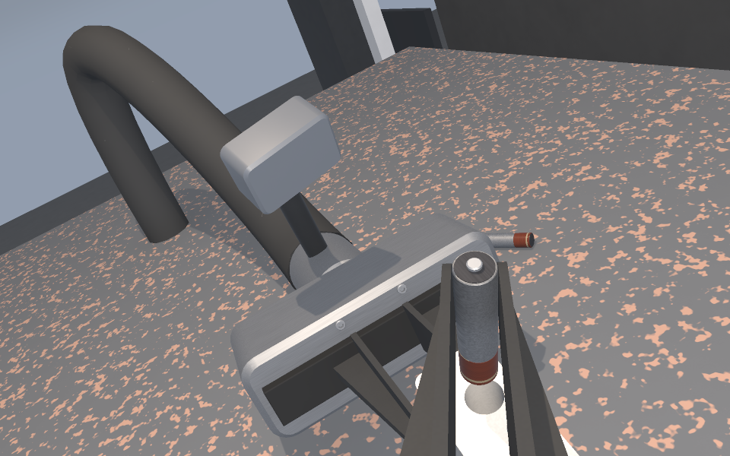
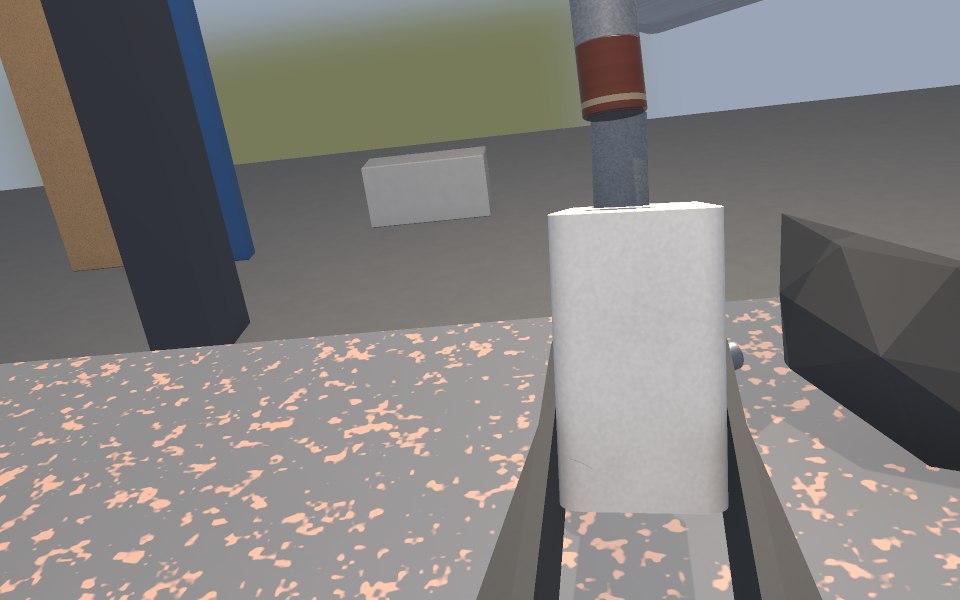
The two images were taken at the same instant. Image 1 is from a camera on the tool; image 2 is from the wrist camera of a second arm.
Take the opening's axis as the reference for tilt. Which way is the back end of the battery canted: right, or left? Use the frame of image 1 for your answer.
It's canted right.
